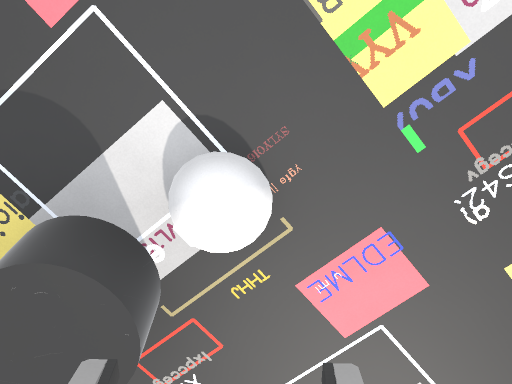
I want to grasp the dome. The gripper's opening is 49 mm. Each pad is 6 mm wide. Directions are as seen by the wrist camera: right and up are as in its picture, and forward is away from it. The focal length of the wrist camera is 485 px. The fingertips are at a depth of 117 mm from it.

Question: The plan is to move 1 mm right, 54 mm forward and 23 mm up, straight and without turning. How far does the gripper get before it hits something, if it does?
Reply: All the way
